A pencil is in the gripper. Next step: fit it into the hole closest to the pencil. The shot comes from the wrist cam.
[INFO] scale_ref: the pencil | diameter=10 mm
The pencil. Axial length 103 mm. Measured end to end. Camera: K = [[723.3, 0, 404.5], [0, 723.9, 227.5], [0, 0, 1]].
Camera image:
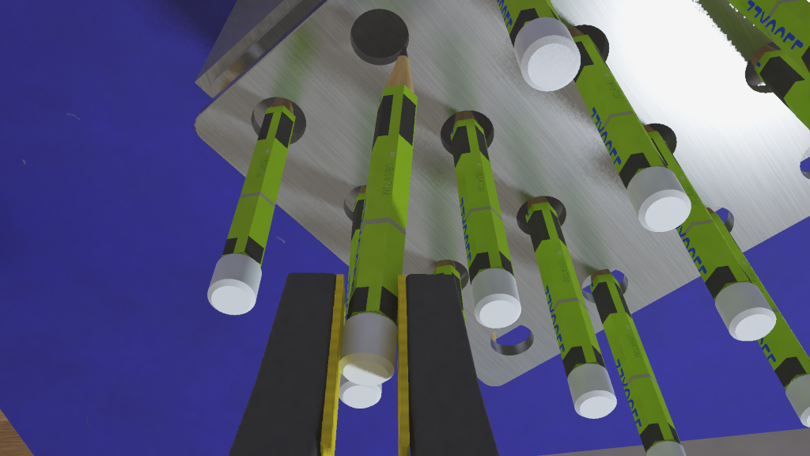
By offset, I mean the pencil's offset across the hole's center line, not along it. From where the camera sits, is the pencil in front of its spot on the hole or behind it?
behind

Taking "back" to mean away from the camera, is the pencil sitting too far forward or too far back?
too far back

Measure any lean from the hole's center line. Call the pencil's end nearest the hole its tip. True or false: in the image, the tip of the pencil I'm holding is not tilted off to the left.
True

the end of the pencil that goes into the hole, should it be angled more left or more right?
left

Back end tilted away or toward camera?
away

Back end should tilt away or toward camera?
toward
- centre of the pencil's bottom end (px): (404,47)
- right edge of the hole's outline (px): (409,37)
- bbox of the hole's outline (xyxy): [350, 8, 408, 65]
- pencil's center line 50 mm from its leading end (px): (389,170)
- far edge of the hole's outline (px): (379,65)
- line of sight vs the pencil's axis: 33°
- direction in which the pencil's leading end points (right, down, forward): [0.06, -0.72, 0.69]
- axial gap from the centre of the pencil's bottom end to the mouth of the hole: 2.1 mm
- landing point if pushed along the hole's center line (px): (404,44)
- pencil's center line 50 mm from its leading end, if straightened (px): (407,137)
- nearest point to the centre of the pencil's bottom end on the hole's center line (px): (379,40)
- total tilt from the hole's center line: 11°
